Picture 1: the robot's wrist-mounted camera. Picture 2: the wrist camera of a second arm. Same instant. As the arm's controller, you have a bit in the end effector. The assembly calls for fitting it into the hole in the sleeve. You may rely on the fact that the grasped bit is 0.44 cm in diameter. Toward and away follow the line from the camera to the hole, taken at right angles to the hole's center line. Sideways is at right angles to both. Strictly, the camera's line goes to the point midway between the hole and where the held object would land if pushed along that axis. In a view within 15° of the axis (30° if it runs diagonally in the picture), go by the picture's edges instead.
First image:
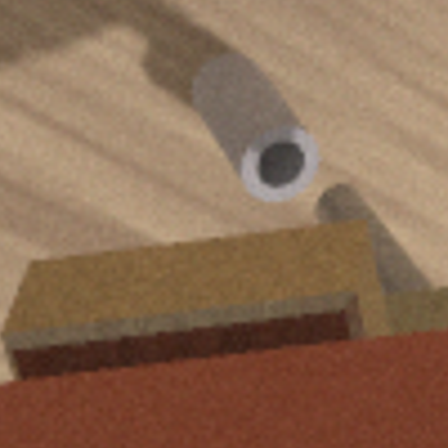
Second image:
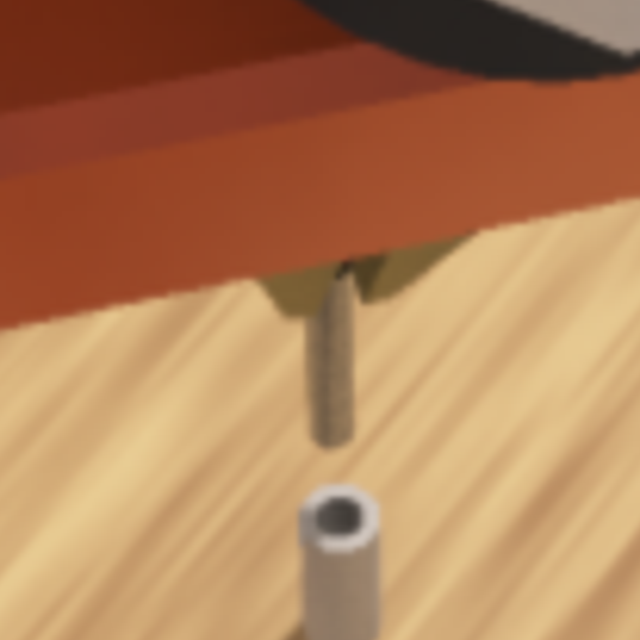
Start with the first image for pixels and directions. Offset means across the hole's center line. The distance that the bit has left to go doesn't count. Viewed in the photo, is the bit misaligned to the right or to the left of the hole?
Right
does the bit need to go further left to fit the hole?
yes
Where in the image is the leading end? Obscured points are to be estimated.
(336, 204)
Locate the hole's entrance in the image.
(280, 164)
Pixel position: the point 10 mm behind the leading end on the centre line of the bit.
(376, 255)
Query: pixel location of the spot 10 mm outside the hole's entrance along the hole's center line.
(314, 212)
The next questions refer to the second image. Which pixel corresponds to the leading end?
(331, 433)
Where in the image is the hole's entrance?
(339, 517)
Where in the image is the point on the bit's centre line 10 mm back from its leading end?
(329, 362)
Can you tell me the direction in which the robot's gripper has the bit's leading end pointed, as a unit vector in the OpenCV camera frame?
[0.00, 0.52, 0.85]
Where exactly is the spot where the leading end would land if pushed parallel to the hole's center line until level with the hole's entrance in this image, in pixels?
(333, 499)
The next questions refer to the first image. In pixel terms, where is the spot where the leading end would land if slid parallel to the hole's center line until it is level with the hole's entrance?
(301, 156)
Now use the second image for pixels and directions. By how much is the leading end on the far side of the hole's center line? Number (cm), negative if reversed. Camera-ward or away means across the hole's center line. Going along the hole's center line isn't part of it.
0.20
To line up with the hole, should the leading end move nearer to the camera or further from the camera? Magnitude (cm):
nearer, 0.20 cm
